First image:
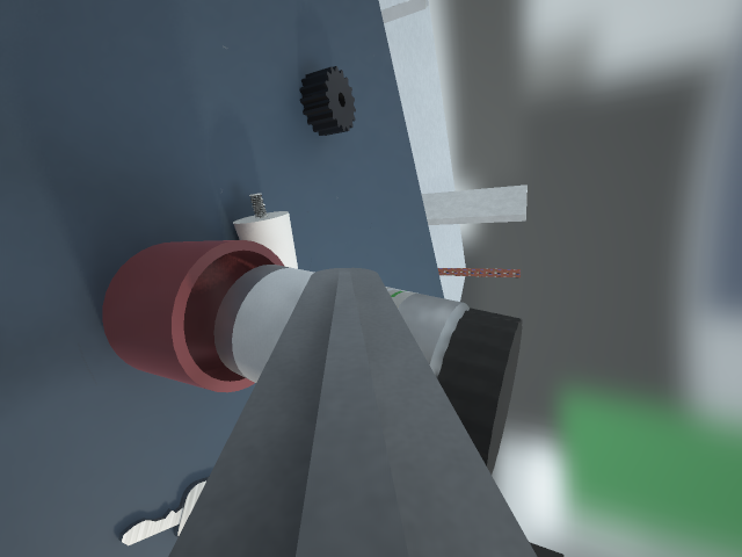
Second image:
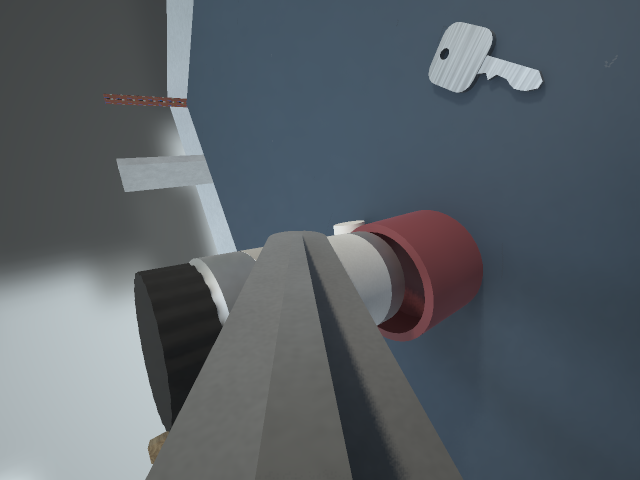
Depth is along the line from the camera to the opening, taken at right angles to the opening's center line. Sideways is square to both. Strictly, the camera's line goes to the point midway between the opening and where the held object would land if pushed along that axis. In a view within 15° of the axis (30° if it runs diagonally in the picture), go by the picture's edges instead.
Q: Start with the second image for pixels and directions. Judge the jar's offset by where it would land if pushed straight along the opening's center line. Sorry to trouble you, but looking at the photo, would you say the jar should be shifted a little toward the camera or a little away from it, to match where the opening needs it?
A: toward
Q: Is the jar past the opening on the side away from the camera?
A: Yes
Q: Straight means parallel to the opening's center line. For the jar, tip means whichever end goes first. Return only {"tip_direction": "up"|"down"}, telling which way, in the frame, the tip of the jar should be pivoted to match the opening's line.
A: {"tip_direction": "up"}
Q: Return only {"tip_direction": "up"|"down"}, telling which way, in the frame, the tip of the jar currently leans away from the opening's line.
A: {"tip_direction": "down"}
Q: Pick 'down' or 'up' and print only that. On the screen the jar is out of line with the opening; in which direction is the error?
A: up
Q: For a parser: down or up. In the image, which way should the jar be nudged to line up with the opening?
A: down
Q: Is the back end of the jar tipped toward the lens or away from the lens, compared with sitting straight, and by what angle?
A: Toward the lens, 8°
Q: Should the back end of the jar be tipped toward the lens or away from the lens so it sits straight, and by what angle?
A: Away from the lens, 8°
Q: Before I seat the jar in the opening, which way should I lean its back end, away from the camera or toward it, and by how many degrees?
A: Away from the camera, by 8 degrees.
